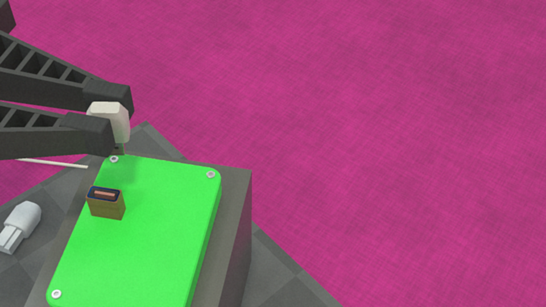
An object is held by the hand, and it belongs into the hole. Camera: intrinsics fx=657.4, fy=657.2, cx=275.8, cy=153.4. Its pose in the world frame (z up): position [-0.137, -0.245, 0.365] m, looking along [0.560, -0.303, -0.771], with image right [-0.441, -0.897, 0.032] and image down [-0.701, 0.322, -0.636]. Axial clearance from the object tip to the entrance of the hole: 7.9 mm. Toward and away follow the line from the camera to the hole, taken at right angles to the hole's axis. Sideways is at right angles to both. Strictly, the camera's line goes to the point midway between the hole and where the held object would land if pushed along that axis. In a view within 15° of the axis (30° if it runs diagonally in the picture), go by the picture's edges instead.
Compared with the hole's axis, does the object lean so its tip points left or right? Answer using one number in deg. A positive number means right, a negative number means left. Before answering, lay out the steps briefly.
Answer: Tip at (112, 152)
30 mm back along its center line: (105, 107)
If it were straight, that would be at (101, 108)
The difference has a component of 3.8 px right
At about 2.33 px/mm, that's 3.8 / 2.33 = 1.6 mm
Its rear end leans asin(1.6 / 30) = 3° that way, so its tip points left
Final answer: -3

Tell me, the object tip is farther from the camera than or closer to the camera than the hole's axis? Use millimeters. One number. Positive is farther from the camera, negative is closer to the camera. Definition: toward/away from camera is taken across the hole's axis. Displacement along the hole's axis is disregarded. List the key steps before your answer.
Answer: Tip at (112, 152), hole at (103, 193)
Gap along the axis ≈ 7.9 mm
Pushed straight in, it lands at (115, 162)
Its miss has a component of 27.4 px farther from the camera
Scale that way ≈ 1.63 px/mm
Offset = 27.4 / 1.63 = 16.8 mm
Final answer: 16.8

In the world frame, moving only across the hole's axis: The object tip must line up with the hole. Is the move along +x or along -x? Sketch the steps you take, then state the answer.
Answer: Move right ≈ -8.9 mm, along [-0.10, -1.00, 0.00]
Move farther from the camera ≈ -16.8 mm, along [1.00, -0.10, 0.00]
x: -8.9 × -0.1 + -16.8 × 1.0 = -15.9 mm
Final answer: -x

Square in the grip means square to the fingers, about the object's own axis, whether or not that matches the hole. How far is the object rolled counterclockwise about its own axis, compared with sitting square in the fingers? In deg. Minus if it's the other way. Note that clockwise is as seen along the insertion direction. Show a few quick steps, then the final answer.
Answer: Across its tip, its midline runs from (99, 152) to (125, 152)
Square in the fingers, that would run from (100, 149) to (124, 155)
So it's rolled about 16° counterclockwise
Final answer: 16

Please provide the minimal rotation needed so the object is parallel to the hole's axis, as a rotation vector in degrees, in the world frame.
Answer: [-3, 0, 0]

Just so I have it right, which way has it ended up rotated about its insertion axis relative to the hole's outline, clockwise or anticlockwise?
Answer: Anticlockwise

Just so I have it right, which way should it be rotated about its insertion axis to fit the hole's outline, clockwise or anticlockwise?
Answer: Clockwise

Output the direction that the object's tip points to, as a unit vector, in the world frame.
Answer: [0.00, 0.05, -1.00]

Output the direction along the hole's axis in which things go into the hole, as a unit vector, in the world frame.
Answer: [0.00, 0.00, -1.00]

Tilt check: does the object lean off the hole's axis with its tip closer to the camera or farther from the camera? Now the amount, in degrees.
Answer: 0°

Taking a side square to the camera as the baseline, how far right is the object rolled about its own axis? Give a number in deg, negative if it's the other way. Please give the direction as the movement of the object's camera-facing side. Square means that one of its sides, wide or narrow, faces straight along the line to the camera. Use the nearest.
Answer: -13

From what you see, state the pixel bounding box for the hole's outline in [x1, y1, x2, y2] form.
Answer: [88, 187, 118, 200]

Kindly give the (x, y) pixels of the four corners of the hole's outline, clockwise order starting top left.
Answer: (92, 187), (118, 191), (115, 200), (88, 196)

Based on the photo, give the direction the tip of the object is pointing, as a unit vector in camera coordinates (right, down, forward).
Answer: [-0.08, 0.65, 0.75]

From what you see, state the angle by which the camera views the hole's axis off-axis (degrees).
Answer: 38°

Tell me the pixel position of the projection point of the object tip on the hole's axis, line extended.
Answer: (100, 183)
